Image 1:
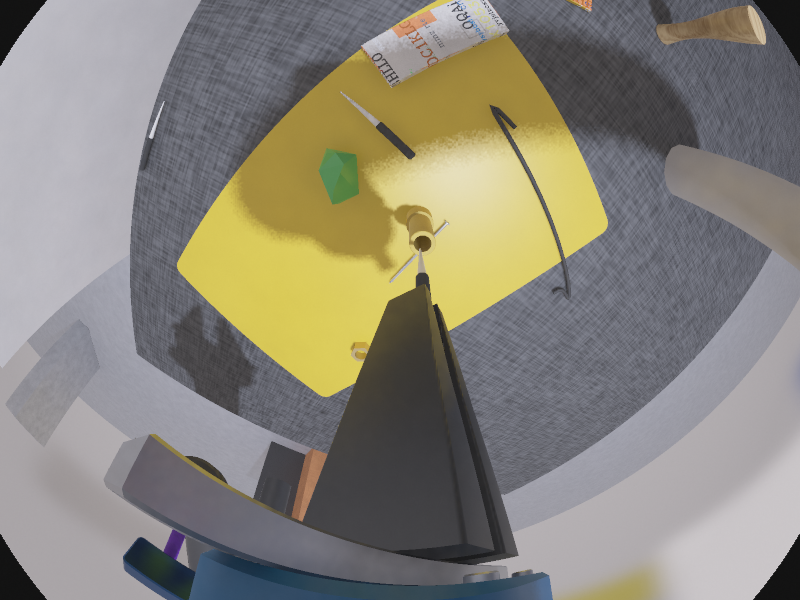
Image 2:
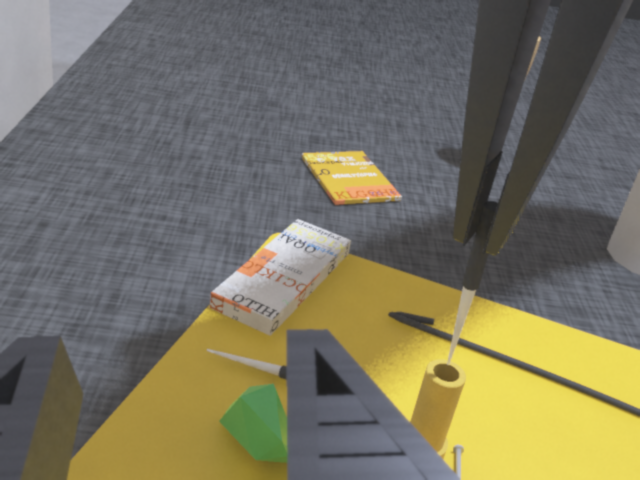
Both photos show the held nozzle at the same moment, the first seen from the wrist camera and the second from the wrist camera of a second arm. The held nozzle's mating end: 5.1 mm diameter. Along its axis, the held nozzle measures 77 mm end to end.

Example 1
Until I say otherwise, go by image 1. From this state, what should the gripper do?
It's lined up and straight, so slide it straight in.
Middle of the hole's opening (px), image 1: (422, 243)
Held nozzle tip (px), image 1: (420, 248)
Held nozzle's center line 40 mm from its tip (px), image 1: (422, 277)
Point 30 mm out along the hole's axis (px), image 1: (425, 263)
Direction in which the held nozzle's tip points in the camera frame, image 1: [0.04, -0.51, 0.86]
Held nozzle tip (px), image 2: (448, 364)
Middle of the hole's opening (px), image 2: (446, 372)
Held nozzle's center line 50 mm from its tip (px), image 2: (476, 265)
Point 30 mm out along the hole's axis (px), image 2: (464, 317)
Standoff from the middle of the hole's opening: 6.2 mm
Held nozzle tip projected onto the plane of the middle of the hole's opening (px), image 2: (444, 375)
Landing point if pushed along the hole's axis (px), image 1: (419, 245)
